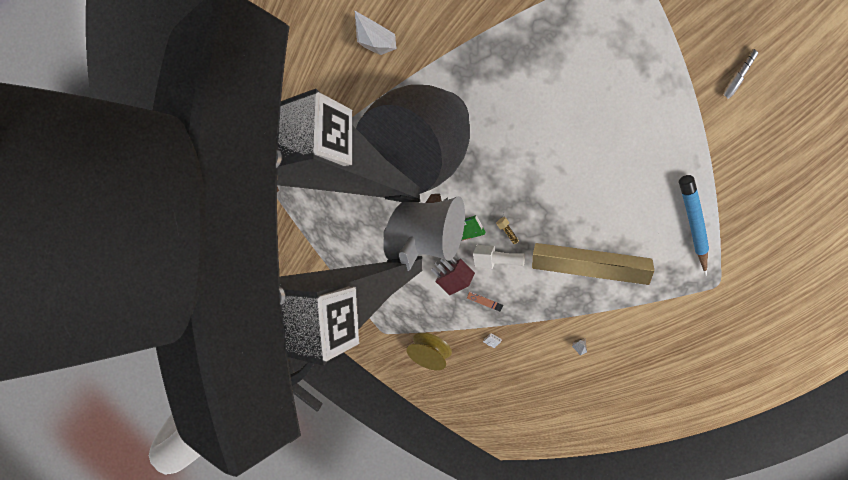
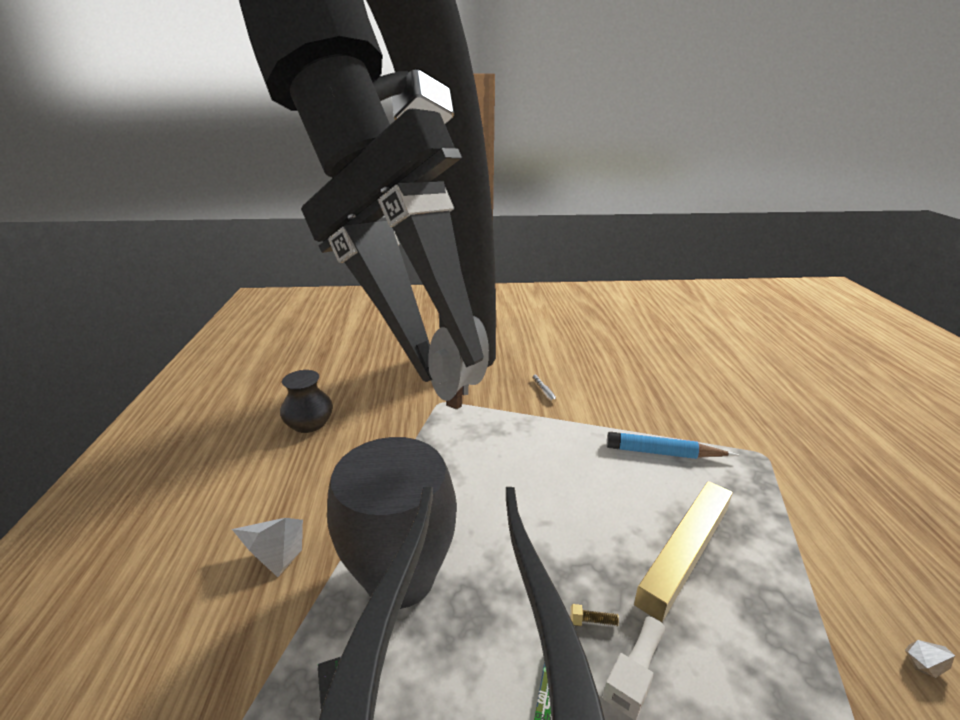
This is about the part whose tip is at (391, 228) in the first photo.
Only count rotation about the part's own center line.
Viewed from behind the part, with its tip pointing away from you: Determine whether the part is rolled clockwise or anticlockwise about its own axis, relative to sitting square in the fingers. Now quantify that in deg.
anticlockwise, 31°
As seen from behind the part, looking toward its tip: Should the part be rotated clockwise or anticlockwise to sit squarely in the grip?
clockwise
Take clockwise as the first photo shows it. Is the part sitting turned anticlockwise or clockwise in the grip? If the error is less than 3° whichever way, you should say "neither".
anticlockwise
